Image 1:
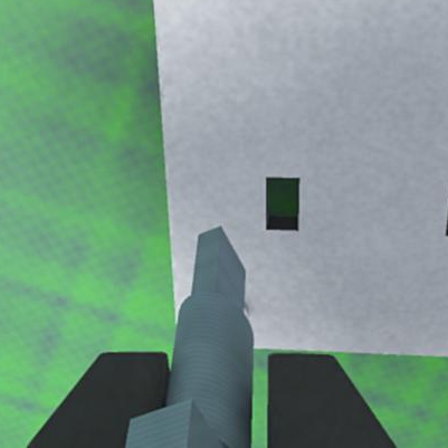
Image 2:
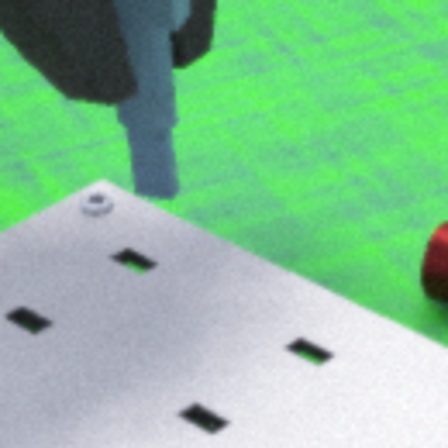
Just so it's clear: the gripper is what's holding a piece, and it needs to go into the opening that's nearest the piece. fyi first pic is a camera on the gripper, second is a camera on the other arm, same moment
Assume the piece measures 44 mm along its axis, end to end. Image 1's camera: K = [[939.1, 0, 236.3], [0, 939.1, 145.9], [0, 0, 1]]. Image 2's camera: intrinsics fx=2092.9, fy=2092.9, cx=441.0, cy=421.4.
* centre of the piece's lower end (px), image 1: [222, 251]
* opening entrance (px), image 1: [282, 204]
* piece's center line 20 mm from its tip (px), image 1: [209, 415]
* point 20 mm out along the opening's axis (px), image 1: [271, 355]
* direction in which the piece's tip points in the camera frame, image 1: [0.03, -0.47, 0.88]
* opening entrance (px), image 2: [134, 260]
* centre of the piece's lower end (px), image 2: [157, 193]
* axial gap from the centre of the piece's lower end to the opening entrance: 7.4 mm
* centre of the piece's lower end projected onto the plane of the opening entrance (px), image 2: [163, 244]
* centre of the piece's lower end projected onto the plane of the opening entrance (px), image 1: [229, 202]

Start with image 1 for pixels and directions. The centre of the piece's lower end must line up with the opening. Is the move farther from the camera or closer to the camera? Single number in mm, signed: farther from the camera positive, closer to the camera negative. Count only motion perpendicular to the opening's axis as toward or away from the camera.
-0.5

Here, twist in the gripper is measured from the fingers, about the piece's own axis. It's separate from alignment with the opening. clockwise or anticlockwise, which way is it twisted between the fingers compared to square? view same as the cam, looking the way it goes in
anticlockwise

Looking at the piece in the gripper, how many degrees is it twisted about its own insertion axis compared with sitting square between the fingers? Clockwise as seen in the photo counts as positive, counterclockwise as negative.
-24°

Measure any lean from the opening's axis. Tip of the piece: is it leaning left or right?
Left.

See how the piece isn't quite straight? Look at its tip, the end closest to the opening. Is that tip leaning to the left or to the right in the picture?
Left

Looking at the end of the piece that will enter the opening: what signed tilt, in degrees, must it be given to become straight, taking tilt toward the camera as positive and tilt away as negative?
4°

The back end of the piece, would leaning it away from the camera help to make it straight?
Yes

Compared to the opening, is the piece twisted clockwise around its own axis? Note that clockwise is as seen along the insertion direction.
no

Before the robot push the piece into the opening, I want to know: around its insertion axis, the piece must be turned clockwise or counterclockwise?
Clockwise
